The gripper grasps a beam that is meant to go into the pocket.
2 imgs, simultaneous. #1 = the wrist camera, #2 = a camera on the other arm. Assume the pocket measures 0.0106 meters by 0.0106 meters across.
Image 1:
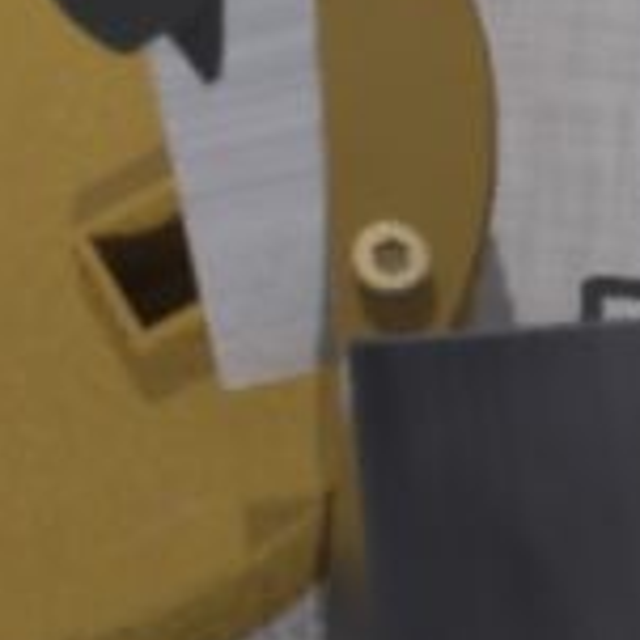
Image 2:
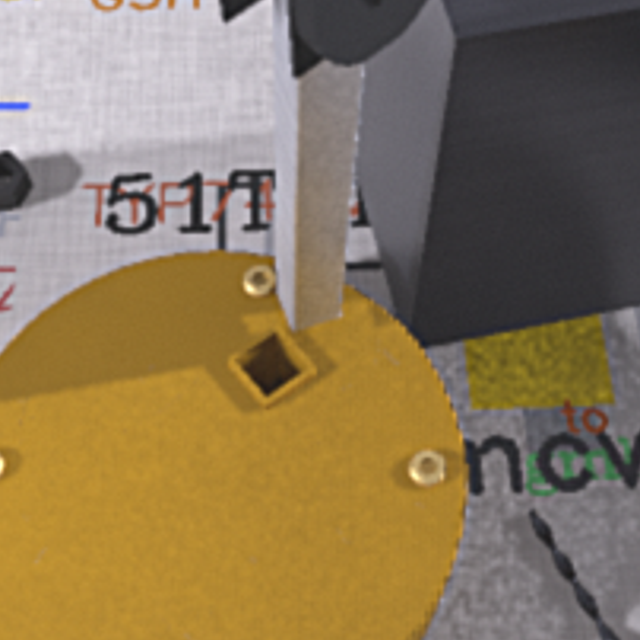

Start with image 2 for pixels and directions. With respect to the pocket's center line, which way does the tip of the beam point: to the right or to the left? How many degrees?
Left, 2 deg
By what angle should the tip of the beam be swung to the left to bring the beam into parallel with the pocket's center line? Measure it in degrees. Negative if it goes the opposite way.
-2
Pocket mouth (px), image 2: [271, 364]
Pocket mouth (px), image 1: [166, 255]
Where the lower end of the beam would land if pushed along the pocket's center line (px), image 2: [308, 319]
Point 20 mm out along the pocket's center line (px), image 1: [154, 164]
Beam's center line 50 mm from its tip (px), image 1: [231, 78]
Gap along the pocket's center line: 6 mm
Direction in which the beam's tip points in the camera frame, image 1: [0.07, 0.42, 0.90]
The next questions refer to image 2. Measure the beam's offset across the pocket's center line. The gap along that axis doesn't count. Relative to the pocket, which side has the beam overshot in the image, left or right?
Right
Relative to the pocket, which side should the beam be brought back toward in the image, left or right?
Left
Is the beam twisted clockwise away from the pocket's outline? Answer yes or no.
Yes
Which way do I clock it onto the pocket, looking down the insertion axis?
Counterclockwise
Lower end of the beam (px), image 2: [308, 302]
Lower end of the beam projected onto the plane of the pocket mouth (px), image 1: [268, 347]
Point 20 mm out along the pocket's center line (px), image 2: [267, 311]
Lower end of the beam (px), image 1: [267, 322]
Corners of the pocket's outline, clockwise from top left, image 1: [86, 235], [188, 180], [247, 274], [143, 332]
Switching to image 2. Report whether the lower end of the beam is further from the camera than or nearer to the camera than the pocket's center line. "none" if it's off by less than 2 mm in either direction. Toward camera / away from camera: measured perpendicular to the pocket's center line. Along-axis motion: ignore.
Further
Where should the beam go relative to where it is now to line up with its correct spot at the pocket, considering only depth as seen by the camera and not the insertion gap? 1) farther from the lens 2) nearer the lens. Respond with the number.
2
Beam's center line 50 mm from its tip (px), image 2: [314, 142]
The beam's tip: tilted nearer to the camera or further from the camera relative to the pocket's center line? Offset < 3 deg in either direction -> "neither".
neither
